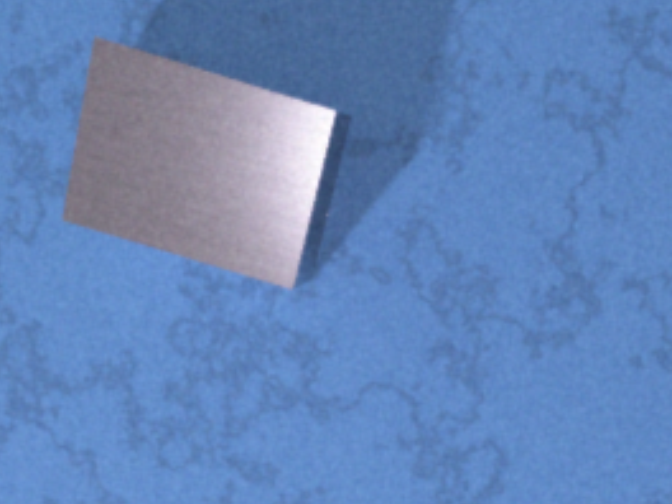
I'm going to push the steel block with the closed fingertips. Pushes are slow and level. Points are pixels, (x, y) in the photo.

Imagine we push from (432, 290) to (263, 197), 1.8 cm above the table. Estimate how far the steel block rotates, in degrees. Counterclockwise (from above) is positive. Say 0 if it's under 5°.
0
